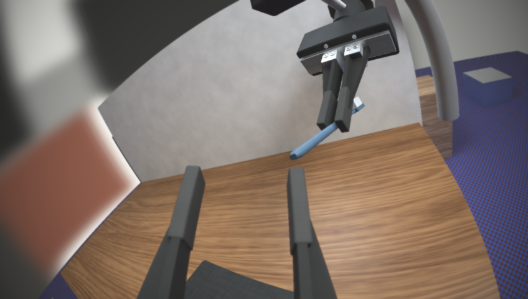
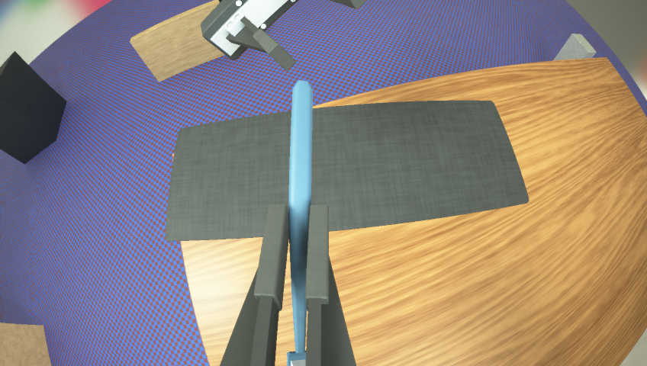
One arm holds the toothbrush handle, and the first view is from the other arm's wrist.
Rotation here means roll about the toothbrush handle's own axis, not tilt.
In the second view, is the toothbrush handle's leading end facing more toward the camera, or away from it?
Away

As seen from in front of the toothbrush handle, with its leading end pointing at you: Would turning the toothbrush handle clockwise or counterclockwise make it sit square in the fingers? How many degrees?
18° clockwise
